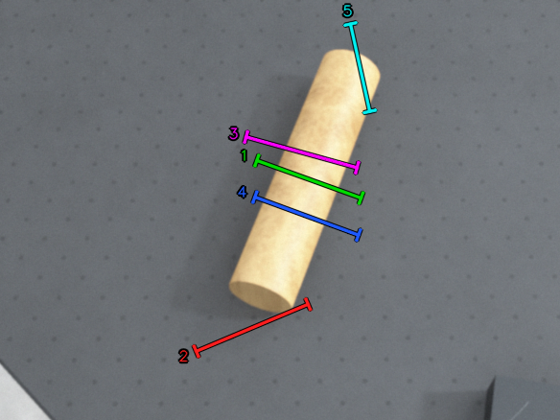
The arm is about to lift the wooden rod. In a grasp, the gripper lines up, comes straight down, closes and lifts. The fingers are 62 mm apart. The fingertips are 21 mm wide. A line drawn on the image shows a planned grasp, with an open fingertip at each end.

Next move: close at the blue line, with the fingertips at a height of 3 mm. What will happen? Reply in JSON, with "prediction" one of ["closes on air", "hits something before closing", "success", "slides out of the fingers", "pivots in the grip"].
{"prediction": "success"}
